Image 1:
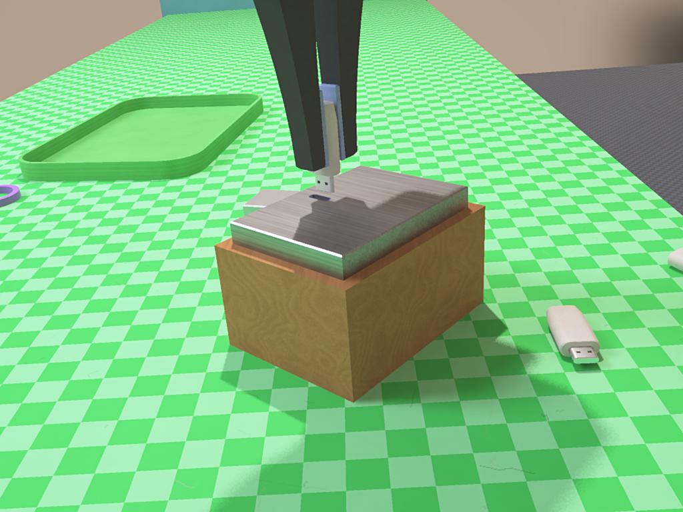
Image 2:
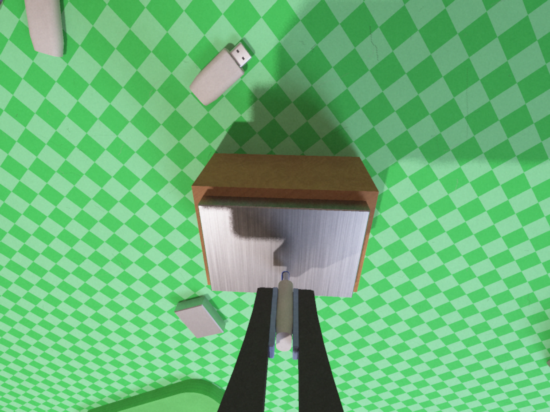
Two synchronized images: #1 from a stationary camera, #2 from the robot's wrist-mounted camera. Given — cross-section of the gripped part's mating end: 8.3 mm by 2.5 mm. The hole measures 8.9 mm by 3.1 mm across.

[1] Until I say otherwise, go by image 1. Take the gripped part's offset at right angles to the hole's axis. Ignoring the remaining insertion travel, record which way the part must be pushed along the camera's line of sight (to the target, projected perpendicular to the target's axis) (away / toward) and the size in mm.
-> Away, 2.6 mm
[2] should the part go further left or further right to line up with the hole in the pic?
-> further left
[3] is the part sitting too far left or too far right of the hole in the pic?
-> too far right
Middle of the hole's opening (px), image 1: (319,197)
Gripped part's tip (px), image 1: (325,190)
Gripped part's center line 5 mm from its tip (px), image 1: (324,177)
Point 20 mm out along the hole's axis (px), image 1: (315,144)
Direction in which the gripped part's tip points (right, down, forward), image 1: [0.07, 0.90, 0.42]
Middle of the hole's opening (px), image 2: (285,278)
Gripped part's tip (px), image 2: (285,278)
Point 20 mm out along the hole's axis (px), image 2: (284,312)
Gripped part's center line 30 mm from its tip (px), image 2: (283,336)
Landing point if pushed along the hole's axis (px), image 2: (286,272)
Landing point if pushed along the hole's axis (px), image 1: (326,199)
